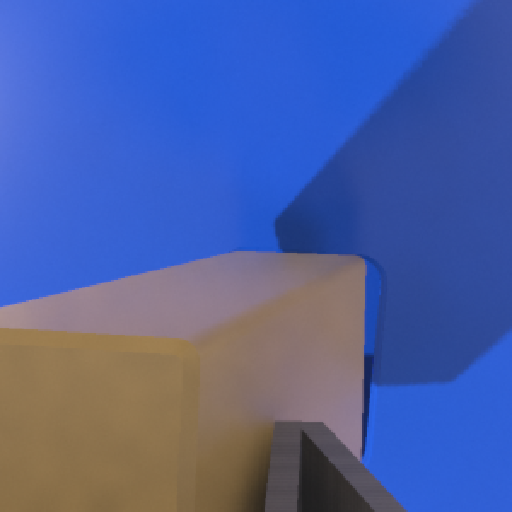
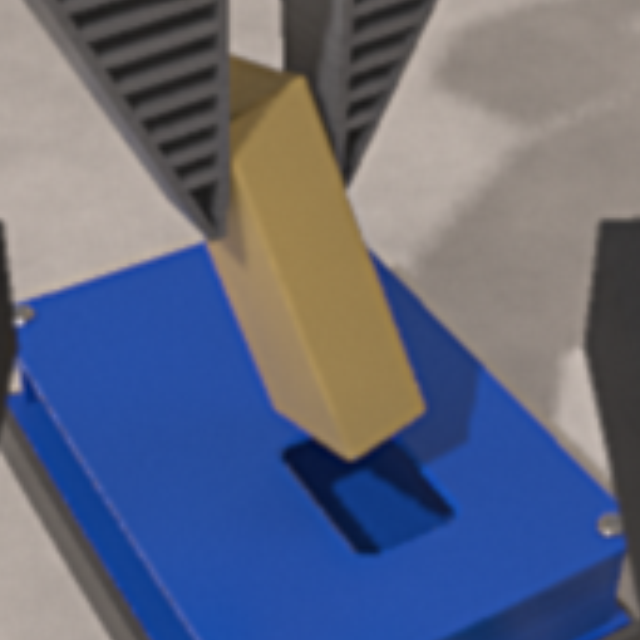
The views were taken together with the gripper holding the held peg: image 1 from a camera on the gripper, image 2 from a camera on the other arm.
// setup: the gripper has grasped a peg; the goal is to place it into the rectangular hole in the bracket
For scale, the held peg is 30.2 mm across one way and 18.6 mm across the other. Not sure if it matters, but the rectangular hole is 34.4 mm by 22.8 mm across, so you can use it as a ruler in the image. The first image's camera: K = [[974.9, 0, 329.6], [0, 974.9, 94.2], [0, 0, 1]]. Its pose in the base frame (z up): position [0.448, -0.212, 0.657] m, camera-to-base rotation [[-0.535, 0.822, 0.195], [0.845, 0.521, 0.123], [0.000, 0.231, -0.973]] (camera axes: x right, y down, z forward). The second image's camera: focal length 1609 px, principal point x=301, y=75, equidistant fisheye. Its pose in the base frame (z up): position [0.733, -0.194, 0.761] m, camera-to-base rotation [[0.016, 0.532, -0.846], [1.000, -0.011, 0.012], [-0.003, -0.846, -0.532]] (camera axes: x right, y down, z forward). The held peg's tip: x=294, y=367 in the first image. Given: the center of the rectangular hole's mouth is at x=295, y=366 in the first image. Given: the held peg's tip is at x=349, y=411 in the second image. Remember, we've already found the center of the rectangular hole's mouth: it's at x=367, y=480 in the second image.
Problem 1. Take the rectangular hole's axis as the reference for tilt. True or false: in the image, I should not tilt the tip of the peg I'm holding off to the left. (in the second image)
False

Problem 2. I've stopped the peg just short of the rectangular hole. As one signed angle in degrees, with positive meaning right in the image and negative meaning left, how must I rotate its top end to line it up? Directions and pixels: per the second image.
19.0°

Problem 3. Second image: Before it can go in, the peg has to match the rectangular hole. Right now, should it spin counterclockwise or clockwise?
clockwise

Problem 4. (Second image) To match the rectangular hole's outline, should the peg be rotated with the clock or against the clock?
with

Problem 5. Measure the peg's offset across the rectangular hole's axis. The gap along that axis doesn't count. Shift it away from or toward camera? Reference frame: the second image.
Toward

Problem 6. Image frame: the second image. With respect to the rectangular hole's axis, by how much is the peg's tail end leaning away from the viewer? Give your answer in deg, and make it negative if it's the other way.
9.4
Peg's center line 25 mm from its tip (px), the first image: x=245, y=410
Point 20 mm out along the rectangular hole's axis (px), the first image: x=290, y=445
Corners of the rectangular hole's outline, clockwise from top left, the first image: x=223, y=252, x=382, y=262, x=364, y=474, x=213, y=464
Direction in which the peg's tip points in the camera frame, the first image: [0.17, 0.09, 0.98]
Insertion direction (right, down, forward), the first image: [0.00, -0.23, 0.97]
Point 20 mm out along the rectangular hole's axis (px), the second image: x=369, y=408
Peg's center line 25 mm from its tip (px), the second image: x=308, y=307
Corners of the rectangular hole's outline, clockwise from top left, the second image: x=275, y=447, x=371, y=408, x=462, y=513, x=362, y=558
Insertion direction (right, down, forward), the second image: [0.00, 0.85, 0.53]
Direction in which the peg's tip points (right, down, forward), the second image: [0.32, 0.88, 0.35]
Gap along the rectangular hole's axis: 13 mm
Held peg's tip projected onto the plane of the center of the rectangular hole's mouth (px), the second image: x=348, y=458
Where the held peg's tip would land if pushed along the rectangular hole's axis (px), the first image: x=297, y=321

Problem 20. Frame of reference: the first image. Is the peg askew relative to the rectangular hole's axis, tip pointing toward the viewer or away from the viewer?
Away
